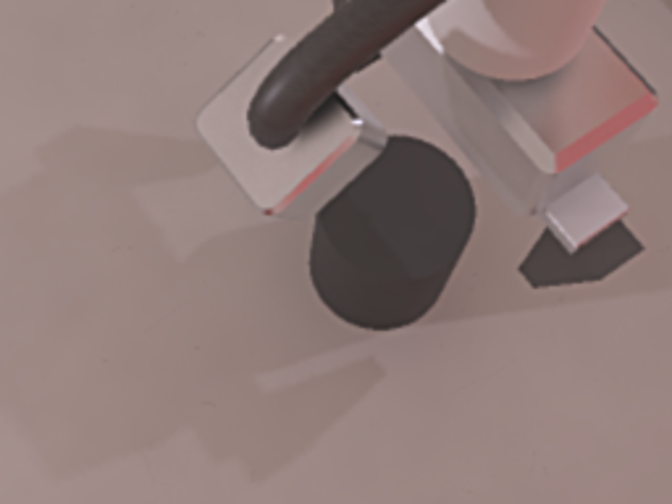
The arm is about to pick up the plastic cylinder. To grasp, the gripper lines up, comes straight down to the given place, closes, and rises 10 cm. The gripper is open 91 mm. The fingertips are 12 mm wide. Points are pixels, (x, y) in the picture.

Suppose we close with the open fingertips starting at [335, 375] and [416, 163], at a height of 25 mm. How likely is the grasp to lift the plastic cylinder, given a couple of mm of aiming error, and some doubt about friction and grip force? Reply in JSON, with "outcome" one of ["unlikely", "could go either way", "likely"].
{"outcome": "likely"}
